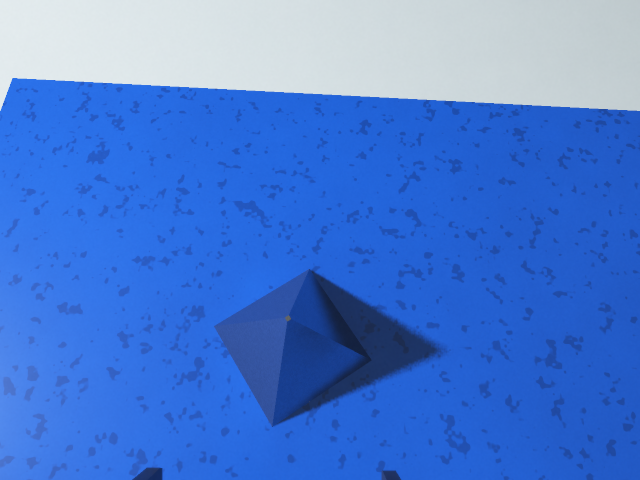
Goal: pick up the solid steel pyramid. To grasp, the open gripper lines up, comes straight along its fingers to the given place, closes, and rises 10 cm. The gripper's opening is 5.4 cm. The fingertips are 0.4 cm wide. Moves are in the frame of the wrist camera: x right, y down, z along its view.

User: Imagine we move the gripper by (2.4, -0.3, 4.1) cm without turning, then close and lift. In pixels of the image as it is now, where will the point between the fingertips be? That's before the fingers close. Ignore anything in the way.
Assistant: (356, 410)

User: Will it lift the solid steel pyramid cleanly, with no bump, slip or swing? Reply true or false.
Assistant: false

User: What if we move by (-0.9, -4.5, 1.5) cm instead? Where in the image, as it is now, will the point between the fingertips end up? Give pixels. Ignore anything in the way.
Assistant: (245, 288)
